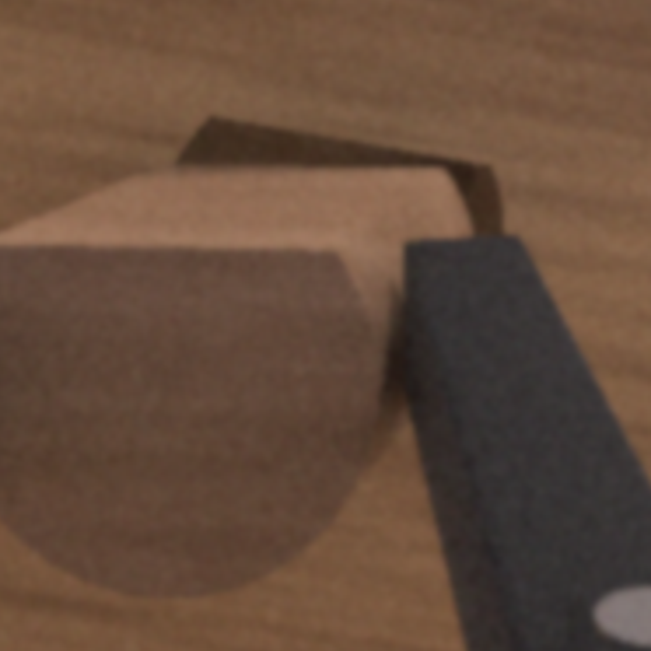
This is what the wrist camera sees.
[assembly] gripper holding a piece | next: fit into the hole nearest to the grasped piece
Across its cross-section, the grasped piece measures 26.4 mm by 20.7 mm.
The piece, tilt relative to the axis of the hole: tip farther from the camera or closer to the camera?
farther

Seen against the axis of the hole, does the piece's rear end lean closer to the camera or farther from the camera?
closer

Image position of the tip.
(300, 267)

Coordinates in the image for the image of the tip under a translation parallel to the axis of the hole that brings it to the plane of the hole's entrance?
(295, 242)

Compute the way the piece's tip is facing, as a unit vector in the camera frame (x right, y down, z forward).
[0.26, -0.06, 0.96]

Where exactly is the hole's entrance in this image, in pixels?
(330, 235)

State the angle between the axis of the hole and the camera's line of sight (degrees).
19°

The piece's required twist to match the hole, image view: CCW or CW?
CW

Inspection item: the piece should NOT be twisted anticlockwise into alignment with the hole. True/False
True

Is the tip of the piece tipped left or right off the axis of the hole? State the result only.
right

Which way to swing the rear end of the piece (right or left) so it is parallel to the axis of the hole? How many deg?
right, 13°

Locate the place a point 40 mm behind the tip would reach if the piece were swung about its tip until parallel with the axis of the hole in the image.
(351, 485)
